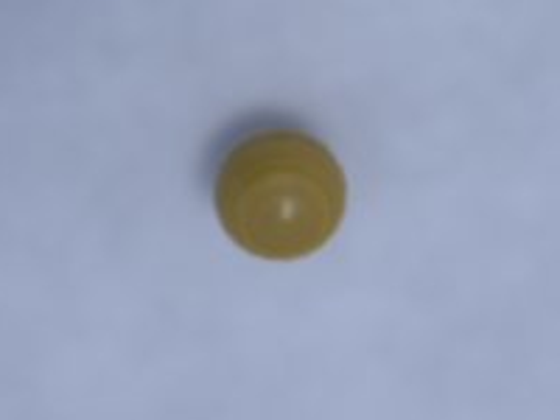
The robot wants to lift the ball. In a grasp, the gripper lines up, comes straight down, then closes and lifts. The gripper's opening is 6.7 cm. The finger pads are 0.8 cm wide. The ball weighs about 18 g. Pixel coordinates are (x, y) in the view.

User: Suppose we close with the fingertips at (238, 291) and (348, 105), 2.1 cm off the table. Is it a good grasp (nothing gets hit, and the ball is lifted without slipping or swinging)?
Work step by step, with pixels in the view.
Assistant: Way in: clear.
The fingers overlap it by 1.8 cm from their tips.
Width at the pads: 3.8 cm
Once gripped, the pads press on it about 10° from head-on.
Weight: about 18 g
Center of mass: (279, 193), 0.4 cm horizontally from the middle of where it's gripped
The pads can hold that.
Answer: Yes.
